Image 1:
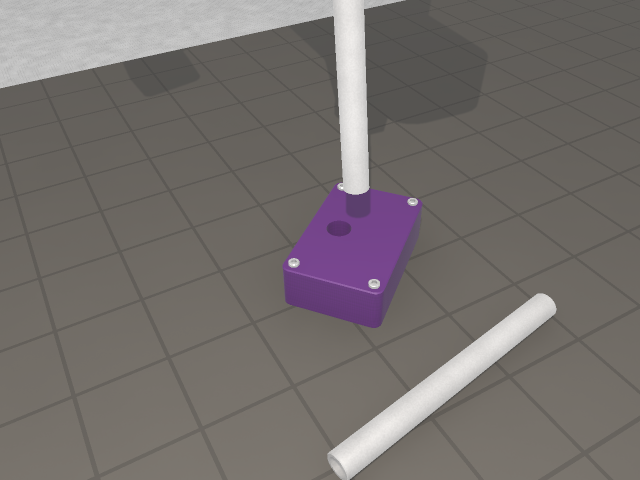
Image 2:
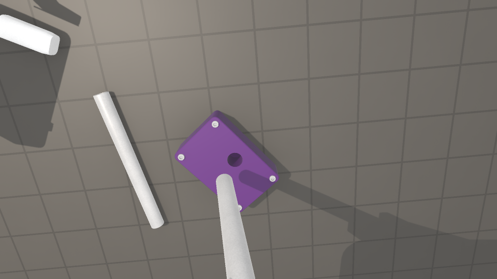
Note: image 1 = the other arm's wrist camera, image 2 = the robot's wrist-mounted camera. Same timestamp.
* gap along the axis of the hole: 30 mm
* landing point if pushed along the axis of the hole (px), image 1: [354, 233]
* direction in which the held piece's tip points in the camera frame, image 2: [-0.15, -0.31, 0.94]
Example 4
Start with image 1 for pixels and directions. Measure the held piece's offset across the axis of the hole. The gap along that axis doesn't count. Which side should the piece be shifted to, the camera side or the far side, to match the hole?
The far side, 5 mm.
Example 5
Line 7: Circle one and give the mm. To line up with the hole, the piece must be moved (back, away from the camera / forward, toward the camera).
Back, away from the camera, 5 mm
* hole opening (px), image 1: [338, 228]
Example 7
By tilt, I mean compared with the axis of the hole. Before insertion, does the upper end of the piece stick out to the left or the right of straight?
left
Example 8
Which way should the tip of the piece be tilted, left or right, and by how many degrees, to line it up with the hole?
Left, 3.6 degrees
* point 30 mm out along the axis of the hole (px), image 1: [339, 182]
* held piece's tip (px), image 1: [356, 188]
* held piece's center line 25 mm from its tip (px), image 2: [226, 196]
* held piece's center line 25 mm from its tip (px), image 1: [354, 142]
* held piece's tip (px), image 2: [224, 181]
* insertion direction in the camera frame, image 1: [0.01, 0.76, 0.64]
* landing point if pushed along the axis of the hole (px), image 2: [226, 165]
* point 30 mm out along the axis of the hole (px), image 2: [234, 174]
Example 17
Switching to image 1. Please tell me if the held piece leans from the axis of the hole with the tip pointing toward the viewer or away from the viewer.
toward
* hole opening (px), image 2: [234, 159]
